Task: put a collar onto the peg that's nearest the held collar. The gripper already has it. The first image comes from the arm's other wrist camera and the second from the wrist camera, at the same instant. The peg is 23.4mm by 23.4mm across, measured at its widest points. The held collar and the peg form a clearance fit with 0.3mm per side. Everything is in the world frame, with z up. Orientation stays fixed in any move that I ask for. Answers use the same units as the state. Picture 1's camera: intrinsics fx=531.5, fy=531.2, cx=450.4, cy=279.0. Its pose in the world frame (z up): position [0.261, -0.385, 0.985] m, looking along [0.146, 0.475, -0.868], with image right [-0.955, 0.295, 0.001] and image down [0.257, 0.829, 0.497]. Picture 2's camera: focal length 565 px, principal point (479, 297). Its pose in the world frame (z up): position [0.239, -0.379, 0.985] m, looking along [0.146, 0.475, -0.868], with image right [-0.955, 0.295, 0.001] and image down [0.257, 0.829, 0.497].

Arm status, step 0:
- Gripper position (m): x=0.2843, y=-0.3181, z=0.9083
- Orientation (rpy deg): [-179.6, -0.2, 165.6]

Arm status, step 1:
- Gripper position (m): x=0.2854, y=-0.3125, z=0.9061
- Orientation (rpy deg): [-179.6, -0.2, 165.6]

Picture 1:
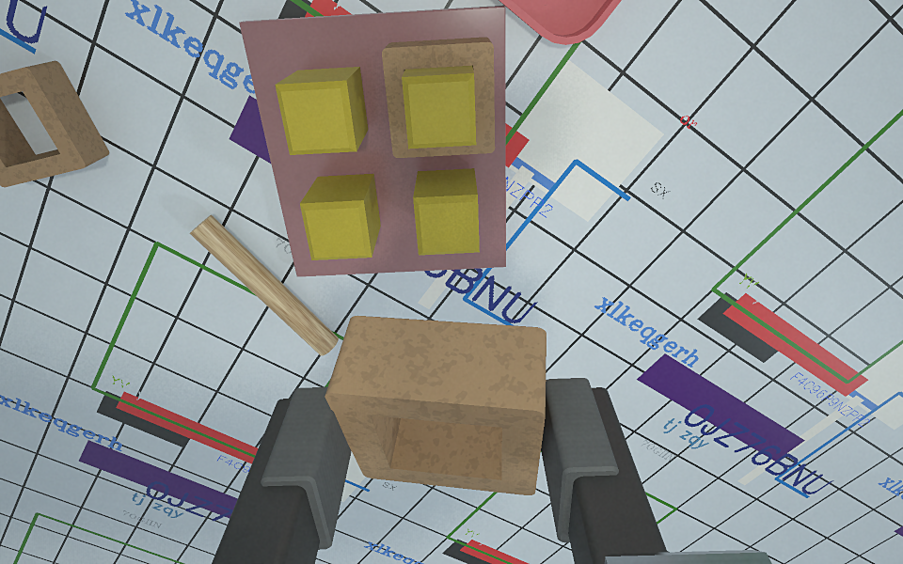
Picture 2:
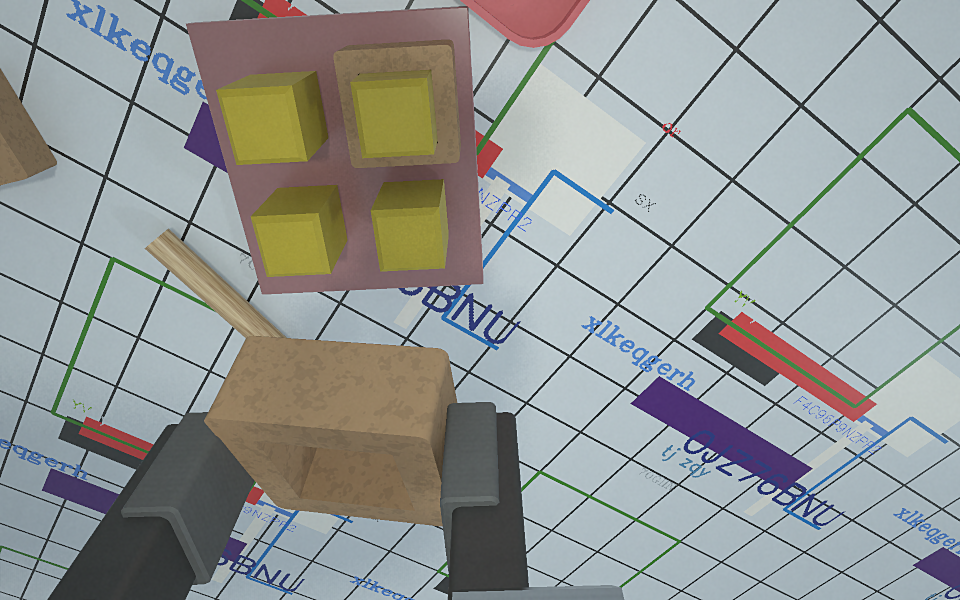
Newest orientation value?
[-179.6, -0.2, 165.6]
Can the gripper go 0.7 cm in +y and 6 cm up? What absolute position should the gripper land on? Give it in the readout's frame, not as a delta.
x=0.2854, y=-0.3055, z=0.9661
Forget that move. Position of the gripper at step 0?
x=0.2843, y=-0.3181, z=0.9083
